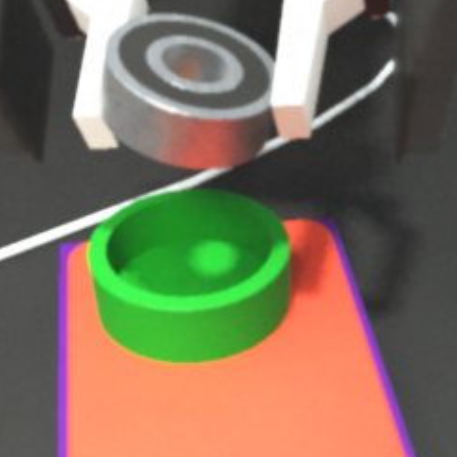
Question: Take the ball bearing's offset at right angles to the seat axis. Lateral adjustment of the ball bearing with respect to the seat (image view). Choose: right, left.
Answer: Left
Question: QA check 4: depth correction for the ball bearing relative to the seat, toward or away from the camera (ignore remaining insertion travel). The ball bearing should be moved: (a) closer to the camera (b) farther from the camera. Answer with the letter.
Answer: a
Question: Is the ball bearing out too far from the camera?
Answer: Yes
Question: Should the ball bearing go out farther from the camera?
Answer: No
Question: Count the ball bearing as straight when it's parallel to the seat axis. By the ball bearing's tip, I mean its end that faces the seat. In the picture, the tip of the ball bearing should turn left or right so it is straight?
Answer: right
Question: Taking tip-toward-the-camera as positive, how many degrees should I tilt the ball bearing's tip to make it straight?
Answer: 6.4 degrees
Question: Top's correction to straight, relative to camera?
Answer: 6.4° away from the camera.
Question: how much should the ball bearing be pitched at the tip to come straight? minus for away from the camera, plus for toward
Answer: +6.4°
